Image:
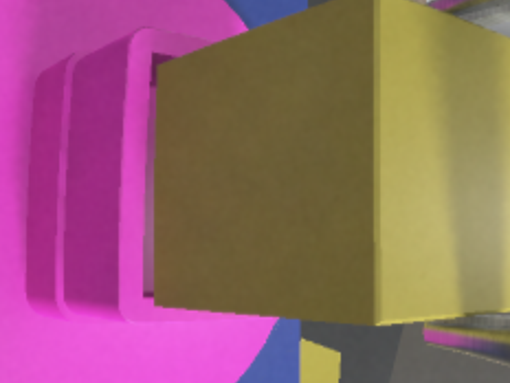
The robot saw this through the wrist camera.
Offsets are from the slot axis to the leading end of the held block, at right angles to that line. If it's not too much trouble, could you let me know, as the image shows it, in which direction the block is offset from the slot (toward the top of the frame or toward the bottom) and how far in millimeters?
Toward the bottom of the frame, 2.1 mm
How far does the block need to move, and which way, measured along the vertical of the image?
2.1 mm toward the top
